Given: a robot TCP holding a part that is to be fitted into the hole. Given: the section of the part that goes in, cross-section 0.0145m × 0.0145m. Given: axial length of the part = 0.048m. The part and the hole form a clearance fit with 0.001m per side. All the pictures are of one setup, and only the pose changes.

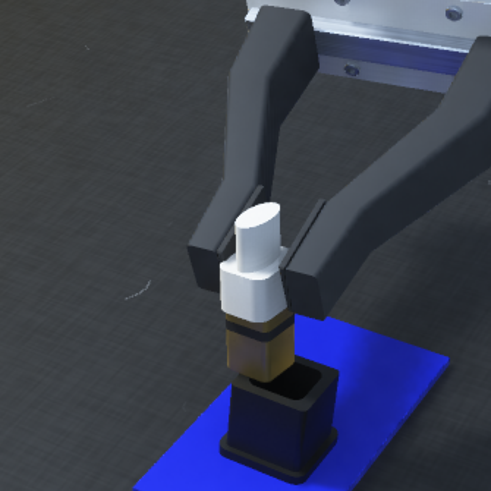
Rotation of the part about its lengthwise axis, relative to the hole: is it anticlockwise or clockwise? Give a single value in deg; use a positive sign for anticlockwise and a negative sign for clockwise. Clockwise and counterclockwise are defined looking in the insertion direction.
-9
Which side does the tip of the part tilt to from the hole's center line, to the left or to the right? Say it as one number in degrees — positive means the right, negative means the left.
6
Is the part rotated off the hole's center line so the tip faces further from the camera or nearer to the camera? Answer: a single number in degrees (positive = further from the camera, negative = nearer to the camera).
-3
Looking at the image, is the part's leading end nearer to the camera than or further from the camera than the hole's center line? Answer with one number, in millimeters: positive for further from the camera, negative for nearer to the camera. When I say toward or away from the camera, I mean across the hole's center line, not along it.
3.3
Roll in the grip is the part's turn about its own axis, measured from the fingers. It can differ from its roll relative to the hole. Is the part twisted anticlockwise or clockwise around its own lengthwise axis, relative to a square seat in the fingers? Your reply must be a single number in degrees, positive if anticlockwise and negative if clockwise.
-8
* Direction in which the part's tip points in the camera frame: [0.14, 0.86, 0.50]

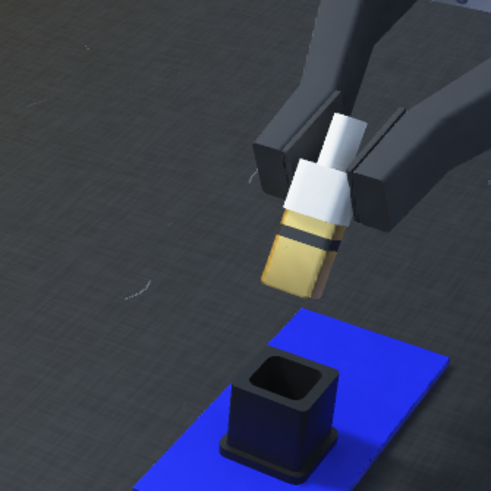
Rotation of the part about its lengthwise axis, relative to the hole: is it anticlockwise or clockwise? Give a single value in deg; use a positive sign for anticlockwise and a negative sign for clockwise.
6
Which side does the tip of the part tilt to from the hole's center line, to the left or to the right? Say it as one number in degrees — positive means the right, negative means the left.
-13
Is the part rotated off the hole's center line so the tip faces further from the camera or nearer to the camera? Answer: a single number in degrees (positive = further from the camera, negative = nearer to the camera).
-28
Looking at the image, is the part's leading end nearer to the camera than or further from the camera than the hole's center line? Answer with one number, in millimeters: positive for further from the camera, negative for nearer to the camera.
-2.9
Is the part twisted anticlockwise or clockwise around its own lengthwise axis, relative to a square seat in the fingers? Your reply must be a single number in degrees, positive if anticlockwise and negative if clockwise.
16
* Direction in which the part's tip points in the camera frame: [-0.29, 0.94, 0.18]

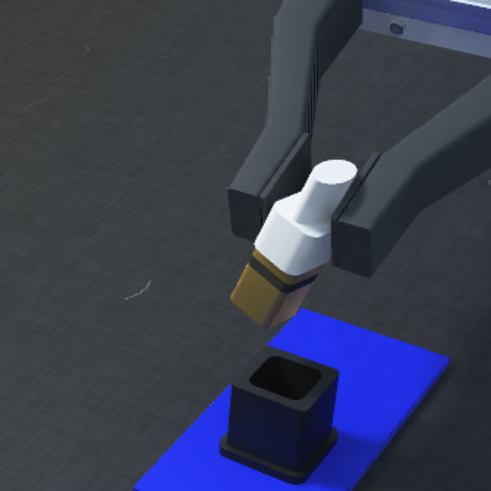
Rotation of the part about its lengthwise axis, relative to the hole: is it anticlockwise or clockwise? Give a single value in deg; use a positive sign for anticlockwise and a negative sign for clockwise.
-12
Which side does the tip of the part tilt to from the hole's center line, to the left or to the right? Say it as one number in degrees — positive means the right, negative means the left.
-18
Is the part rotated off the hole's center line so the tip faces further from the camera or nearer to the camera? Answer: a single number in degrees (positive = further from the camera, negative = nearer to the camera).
3
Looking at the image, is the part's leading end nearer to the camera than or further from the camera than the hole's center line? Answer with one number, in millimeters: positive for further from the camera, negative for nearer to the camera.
3.9
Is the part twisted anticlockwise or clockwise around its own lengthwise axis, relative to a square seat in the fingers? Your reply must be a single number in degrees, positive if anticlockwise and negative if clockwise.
-12
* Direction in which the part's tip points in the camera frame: [-0.22, 0.72, 0.65]

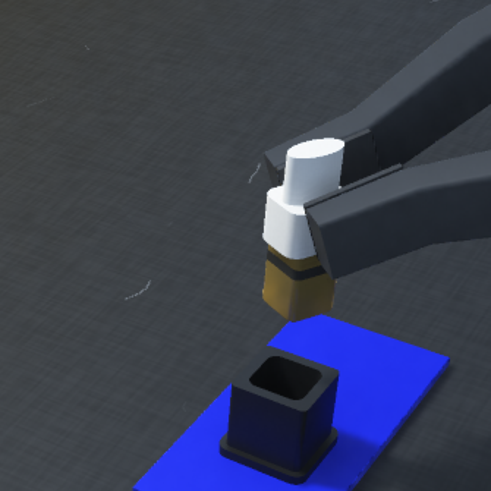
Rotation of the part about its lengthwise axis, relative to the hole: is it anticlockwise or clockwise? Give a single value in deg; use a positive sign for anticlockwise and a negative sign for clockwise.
-29
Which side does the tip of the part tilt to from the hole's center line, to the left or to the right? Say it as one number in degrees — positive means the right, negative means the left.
0
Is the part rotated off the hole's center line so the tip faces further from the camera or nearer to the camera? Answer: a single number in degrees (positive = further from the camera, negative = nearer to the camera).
-1
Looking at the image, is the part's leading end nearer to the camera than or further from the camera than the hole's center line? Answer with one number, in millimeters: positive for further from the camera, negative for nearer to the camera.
1.9
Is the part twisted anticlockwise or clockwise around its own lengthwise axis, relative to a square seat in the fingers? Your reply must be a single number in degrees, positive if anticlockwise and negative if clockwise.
14
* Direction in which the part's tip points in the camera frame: [0.05, 0.83, 0.56]

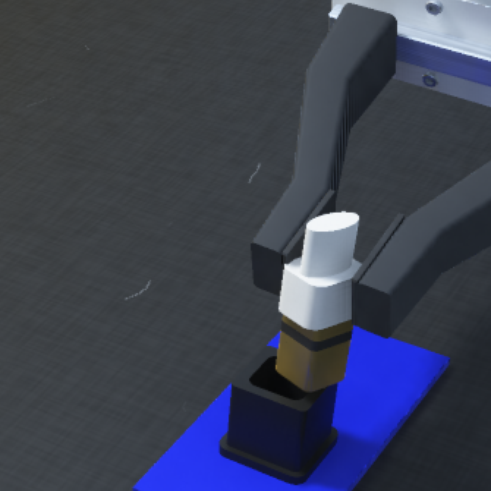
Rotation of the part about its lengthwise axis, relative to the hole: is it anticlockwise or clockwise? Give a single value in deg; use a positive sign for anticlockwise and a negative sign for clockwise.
-23
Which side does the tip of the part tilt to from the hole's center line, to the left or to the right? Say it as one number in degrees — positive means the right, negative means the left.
-1
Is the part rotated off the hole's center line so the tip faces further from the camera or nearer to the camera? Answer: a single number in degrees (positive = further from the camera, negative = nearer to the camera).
-4
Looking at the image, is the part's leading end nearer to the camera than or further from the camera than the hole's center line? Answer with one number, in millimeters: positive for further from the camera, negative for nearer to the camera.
-1.7
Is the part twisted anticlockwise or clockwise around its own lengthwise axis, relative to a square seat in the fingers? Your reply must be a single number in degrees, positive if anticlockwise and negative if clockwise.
-21
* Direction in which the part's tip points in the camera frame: [0.02, 0.86, 0.52]

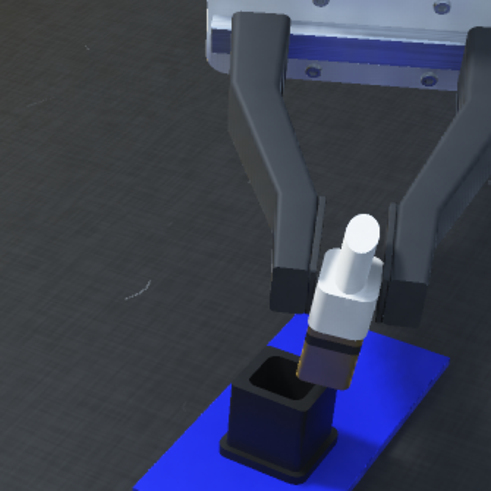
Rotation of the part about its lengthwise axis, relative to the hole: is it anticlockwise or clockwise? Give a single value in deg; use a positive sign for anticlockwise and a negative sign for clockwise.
17
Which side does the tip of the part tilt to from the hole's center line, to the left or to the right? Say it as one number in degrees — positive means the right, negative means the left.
-5
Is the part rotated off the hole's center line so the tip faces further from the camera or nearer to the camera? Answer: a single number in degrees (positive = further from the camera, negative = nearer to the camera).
6
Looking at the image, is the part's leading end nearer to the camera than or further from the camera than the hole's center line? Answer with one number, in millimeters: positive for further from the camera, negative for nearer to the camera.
-4.0
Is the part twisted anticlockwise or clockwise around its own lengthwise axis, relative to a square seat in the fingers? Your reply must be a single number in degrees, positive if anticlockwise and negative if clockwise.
-4
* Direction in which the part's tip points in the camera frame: [0.00, 0.74, 0.67]

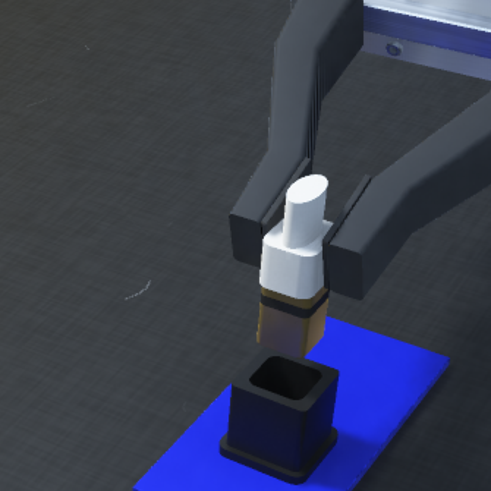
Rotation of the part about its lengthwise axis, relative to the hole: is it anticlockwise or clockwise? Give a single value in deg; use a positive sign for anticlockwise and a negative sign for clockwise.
0
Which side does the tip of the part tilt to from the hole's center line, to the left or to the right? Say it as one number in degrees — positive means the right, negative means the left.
0
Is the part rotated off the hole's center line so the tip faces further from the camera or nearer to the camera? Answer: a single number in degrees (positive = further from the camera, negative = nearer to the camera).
0
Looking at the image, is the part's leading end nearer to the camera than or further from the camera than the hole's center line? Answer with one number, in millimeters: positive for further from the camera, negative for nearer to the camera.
0.0
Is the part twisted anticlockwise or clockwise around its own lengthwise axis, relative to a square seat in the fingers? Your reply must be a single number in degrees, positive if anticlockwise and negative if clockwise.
0
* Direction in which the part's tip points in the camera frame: [0.06, 0.82, 0.56]

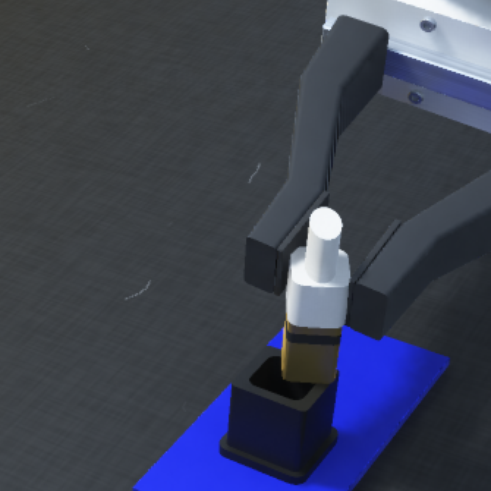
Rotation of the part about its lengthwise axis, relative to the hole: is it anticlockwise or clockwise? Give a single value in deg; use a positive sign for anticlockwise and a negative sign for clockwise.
28
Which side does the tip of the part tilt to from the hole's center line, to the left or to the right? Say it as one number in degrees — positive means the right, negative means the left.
0
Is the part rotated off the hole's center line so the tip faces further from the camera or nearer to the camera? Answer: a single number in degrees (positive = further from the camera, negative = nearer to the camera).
0
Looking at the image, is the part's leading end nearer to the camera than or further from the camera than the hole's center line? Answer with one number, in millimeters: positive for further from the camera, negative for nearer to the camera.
5.6
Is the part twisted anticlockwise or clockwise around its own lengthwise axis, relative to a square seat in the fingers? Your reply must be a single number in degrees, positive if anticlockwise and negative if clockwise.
29
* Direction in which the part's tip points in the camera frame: [0.06, 0.82, 0.57]
